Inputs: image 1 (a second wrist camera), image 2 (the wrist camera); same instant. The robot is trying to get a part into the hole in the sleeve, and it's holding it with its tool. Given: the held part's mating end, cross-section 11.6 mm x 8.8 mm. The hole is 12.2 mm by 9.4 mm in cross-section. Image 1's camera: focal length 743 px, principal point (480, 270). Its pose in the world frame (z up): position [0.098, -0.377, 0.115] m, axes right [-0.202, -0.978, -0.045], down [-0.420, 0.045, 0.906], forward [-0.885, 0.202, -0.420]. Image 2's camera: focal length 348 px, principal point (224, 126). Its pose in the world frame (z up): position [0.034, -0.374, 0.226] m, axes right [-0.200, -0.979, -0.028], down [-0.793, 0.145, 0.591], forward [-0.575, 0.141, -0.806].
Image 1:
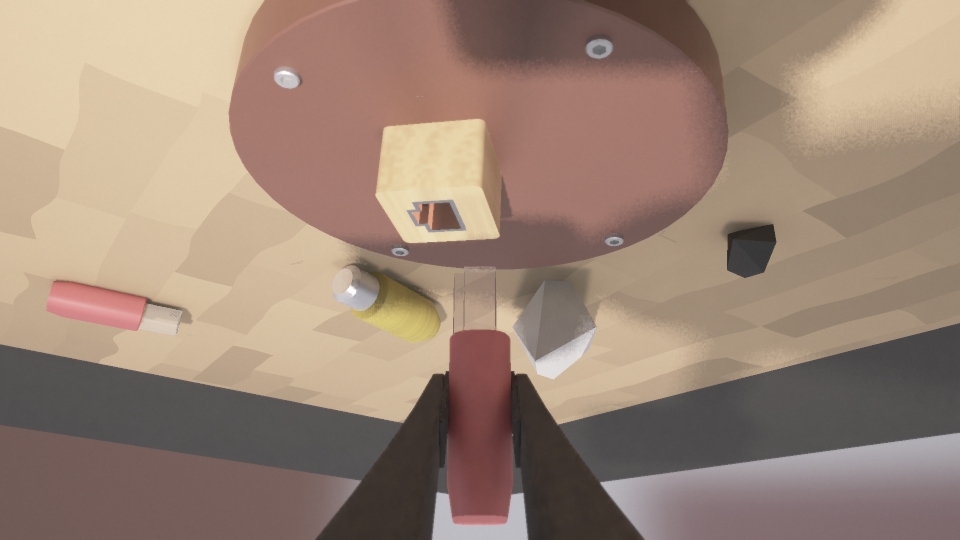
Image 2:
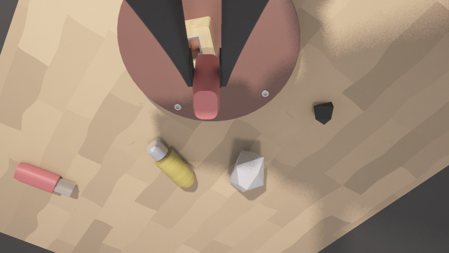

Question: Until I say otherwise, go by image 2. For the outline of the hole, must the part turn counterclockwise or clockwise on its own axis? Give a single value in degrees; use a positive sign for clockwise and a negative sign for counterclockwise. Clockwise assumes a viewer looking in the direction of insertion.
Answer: -11
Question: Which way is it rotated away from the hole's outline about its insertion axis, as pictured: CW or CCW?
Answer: CW
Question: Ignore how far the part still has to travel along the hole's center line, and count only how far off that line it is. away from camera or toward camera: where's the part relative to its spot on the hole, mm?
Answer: toward camera, 5 mm
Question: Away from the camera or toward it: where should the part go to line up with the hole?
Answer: Away from it
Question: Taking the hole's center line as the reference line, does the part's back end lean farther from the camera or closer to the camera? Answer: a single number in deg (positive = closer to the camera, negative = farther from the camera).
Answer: +1
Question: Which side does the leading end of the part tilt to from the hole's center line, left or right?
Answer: Left
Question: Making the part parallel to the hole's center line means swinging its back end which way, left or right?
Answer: Left
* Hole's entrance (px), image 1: (440, 216)
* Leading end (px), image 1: (479, 277)
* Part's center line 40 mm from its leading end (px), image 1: (479, 467)
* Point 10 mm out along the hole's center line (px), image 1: (437, 256)
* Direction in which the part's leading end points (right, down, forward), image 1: [0.00, -0.90, 0.43]
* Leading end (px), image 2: (208, 57)
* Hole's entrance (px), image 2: (193, 49)
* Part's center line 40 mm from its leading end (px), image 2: (206, 94)
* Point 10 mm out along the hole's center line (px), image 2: (191, 56)
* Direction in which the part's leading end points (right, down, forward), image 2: [-0.02, -0.59, 0.81]
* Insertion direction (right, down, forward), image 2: [0.03, -0.59, 0.81]
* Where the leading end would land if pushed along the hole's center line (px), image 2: (209, 45)
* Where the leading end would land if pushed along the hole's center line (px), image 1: (483, 212)
